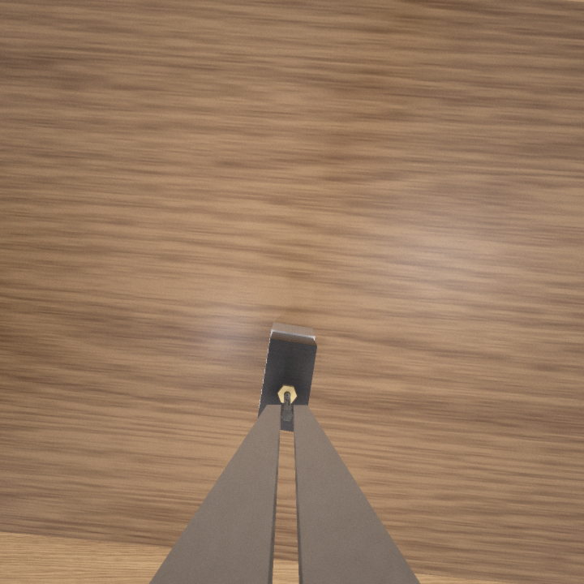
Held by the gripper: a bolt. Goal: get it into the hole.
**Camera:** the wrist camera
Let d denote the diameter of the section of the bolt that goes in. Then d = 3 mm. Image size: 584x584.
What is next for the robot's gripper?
It's lined up and straight, so slide it straight in.
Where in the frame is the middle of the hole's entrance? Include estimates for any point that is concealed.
(287, 394)
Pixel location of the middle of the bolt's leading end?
(287, 395)
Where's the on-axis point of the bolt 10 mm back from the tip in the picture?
(287, 406)
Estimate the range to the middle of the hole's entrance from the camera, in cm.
12.2 cm
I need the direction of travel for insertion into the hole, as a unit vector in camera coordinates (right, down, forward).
[0.00, 0.02, 1.00]
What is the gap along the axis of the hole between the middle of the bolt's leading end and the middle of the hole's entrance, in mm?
1.2
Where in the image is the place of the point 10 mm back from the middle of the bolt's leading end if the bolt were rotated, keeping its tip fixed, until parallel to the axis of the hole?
(287, 406)
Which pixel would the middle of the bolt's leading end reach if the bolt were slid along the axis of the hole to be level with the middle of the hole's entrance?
(287, 394)
